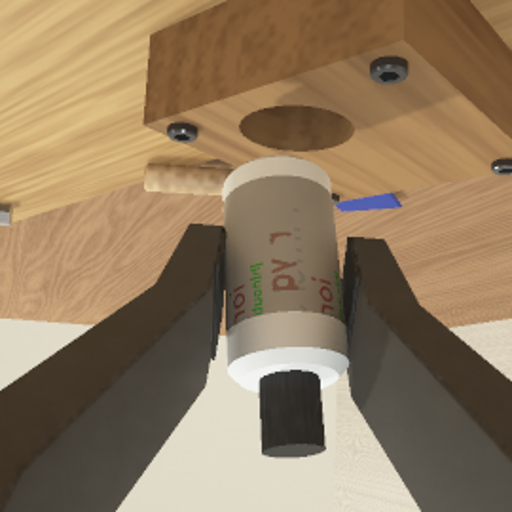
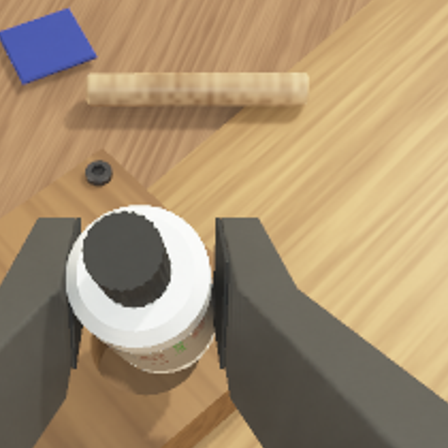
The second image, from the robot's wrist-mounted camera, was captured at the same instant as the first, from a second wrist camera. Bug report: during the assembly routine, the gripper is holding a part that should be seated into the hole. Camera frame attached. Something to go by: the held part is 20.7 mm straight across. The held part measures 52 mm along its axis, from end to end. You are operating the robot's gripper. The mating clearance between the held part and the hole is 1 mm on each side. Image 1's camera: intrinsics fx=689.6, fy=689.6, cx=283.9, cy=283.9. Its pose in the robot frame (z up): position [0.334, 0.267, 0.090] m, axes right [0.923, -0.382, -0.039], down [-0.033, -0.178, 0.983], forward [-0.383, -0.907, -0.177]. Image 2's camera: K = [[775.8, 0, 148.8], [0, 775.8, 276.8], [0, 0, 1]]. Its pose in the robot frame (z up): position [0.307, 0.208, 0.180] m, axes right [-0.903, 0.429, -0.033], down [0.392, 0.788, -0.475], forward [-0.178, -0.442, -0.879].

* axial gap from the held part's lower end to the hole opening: 10 mm
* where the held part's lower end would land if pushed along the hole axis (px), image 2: (163, 341)
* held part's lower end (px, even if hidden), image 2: (163, 319)
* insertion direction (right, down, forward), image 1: [0.04, -0.98, 0.18]
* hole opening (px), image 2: (146, 342)
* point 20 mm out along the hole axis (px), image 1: (292, 228)
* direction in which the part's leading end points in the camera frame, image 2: [0.11, 0.22, 0.97]
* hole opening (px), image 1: (296, 130)

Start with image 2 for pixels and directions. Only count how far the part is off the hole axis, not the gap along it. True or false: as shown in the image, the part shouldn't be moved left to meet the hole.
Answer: False

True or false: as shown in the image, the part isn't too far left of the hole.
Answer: True
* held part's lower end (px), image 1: (276, 180)
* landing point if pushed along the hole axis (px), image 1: (278, 129)

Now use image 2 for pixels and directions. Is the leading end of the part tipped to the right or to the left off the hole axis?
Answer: right

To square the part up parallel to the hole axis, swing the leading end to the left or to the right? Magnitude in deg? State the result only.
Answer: left, 5.6 degrees

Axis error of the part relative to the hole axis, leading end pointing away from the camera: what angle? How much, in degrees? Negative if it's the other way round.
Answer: 15.4
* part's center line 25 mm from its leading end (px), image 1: (283, 297)
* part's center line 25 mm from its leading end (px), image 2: (147, 293)
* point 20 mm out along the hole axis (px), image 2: (142, 297)

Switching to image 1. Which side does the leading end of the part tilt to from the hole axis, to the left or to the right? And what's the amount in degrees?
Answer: left, 5.3 degrees

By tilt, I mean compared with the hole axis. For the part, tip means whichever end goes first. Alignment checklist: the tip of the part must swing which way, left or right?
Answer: right
